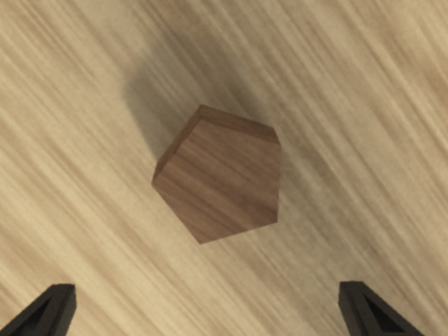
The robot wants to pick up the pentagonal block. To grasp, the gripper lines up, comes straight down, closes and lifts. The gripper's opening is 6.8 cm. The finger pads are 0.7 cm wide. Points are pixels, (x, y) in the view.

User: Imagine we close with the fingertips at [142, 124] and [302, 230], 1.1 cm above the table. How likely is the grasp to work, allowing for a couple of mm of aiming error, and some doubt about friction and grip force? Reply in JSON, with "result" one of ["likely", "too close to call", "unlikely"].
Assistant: {"result": "likely"}
